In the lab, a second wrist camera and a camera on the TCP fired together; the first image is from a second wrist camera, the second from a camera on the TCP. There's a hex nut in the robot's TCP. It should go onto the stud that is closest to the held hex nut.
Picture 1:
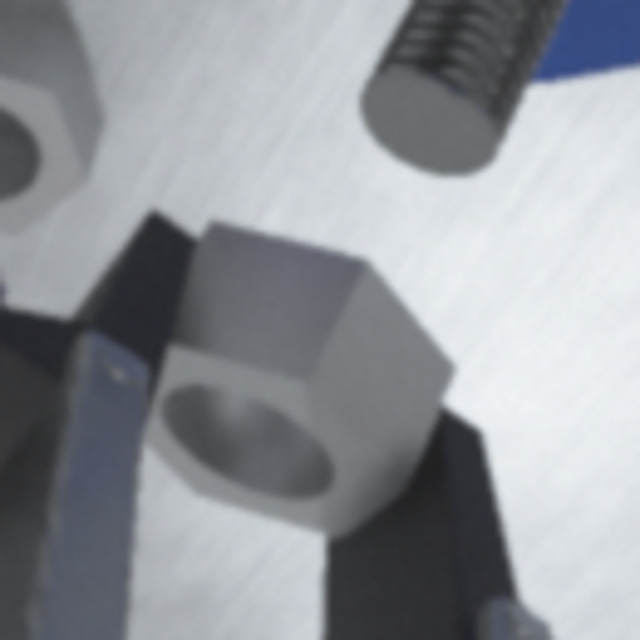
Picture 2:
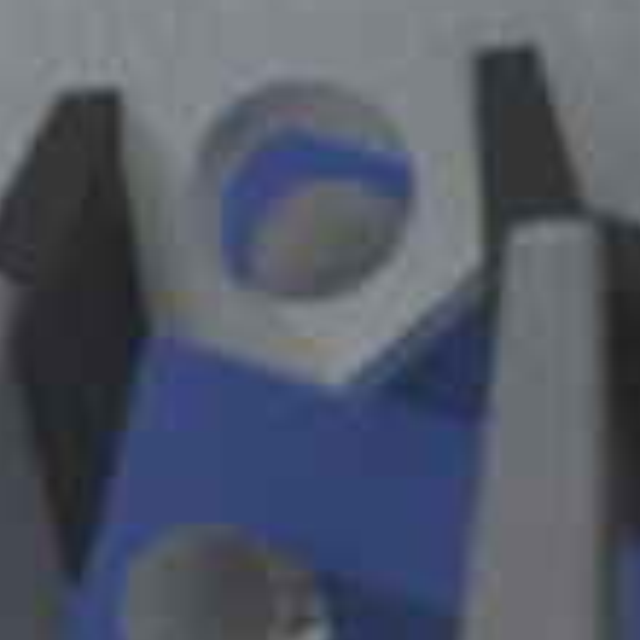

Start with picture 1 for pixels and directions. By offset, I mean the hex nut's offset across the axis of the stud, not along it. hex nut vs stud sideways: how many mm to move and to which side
2 mm, right
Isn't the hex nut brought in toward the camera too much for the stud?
Yes
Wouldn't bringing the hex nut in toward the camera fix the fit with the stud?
No
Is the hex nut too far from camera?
No
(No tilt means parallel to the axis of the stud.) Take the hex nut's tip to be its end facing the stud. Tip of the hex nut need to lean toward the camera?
Yes
